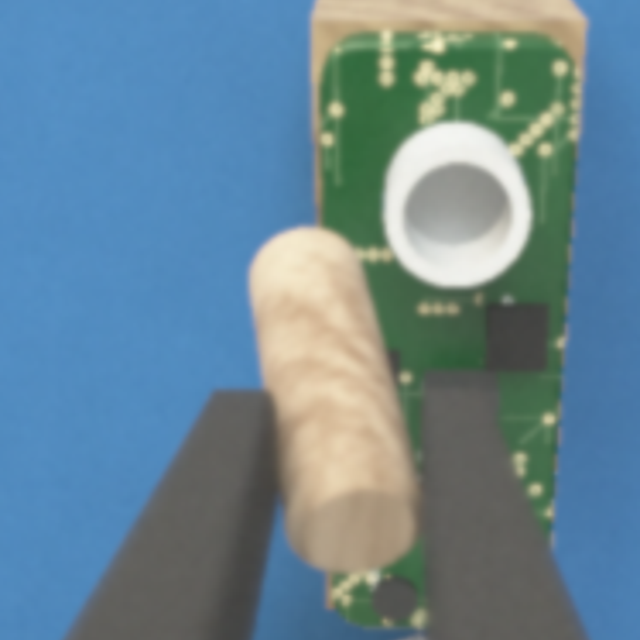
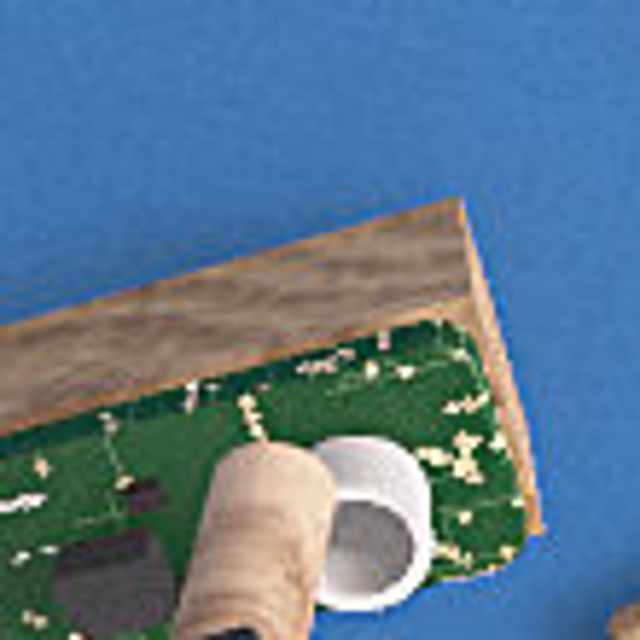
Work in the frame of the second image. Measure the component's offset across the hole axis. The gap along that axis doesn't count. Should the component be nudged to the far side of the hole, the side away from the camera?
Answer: Yes

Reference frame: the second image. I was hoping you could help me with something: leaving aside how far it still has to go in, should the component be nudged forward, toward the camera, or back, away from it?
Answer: back

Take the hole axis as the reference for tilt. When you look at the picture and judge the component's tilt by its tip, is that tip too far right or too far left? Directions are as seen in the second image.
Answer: The tip is too far right.

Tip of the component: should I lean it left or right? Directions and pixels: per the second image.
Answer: Left.

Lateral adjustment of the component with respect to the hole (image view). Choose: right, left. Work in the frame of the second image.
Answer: Right

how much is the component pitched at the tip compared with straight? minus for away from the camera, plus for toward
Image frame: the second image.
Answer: +12°
